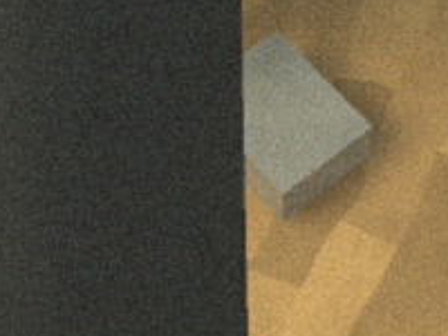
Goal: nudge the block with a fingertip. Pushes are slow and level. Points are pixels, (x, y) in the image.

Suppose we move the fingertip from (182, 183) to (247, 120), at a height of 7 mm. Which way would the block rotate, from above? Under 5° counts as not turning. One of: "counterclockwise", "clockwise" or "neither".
clockwise
